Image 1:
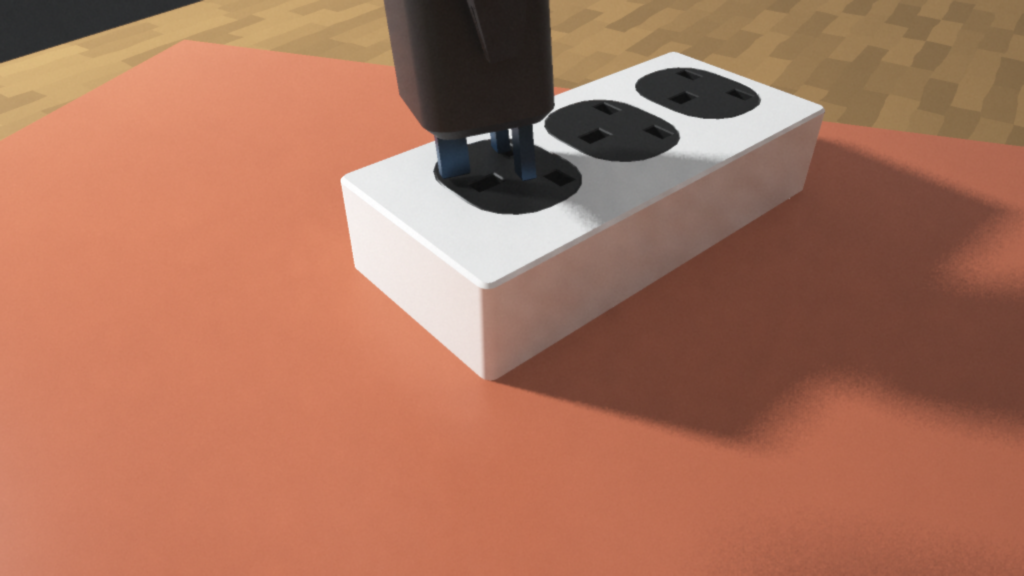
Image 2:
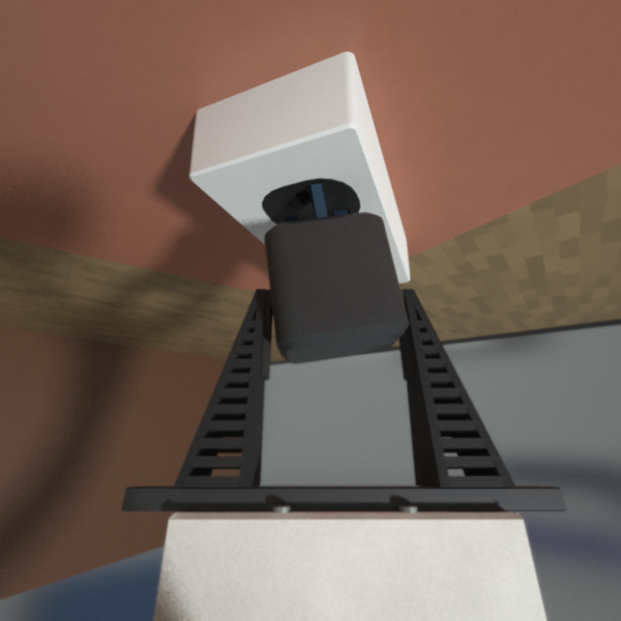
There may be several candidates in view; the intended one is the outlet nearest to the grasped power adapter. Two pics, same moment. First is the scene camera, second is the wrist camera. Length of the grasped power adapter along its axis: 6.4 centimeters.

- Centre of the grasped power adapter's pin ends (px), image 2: [315, 201]
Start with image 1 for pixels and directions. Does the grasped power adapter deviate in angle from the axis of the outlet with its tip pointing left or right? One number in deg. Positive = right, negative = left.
5
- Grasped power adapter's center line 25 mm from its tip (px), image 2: [325, 254]
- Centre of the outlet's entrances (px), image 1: [507, 173]
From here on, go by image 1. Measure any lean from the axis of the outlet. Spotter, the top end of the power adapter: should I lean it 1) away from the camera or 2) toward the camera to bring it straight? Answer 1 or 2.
2
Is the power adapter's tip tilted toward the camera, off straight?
Yes.
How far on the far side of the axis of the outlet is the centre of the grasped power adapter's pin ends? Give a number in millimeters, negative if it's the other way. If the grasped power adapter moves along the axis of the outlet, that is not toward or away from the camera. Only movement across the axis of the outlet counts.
-0.5
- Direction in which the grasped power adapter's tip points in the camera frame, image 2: [-0.14, -0.94, 0.32]
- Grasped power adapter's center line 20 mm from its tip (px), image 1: [473, 99]
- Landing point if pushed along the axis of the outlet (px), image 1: [481, 174]
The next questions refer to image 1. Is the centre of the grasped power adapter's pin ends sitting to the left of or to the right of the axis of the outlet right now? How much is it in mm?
7.4 mm left
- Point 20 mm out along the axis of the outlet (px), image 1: [507, 107]
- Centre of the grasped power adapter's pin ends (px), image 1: [480, 169]
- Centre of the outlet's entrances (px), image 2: [311, 208]
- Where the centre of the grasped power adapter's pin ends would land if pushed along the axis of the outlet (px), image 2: [315, 198]
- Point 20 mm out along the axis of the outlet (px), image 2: [311, 249]
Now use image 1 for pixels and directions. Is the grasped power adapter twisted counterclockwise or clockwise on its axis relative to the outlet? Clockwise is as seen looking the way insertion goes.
Clockwise
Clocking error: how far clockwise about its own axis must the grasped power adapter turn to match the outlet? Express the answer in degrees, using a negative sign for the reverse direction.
-22
